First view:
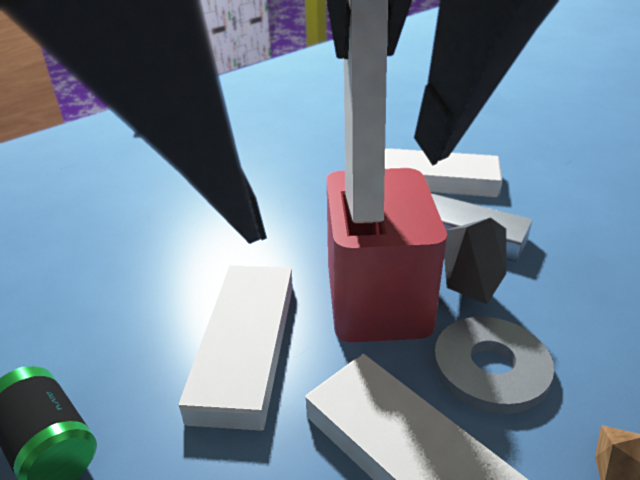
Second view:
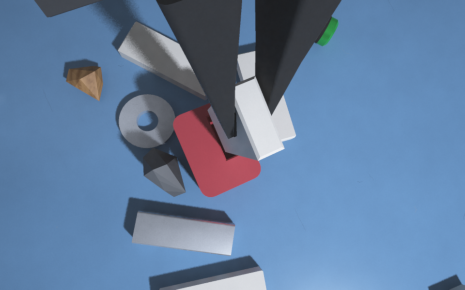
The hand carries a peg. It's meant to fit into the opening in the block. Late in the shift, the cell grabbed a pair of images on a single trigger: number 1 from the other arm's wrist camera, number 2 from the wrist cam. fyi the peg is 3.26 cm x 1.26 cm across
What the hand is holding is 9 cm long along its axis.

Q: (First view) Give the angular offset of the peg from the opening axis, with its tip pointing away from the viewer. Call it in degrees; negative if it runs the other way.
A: -10.3
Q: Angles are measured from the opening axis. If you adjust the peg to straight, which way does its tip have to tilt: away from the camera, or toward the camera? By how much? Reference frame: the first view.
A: Away from the camera, 10.3 degrees
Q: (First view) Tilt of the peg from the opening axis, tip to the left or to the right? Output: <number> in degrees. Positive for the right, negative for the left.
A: 1.2
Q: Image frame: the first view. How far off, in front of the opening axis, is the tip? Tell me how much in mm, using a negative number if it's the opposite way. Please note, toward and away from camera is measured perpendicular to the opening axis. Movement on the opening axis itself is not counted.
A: 4.2
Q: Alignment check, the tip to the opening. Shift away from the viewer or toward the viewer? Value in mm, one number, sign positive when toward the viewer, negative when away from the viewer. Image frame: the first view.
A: -4.2
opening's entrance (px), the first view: (362, 211)
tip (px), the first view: (363, 208)
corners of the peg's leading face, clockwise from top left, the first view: (348, 196), (370, 195), (380, 221), (355, 223)
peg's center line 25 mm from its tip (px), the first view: (363, 152)
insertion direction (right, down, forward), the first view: [0.02, 0.81, 0.59]
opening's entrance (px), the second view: (225, 134)
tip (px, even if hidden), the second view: (224, 127)
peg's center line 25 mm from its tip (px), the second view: (230, 126)
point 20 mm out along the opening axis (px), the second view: (228, 128)
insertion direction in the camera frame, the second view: [-0.11, 0.13, 0.99]
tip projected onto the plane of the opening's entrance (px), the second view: (223, 129)
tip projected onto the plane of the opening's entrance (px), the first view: (363, 216)
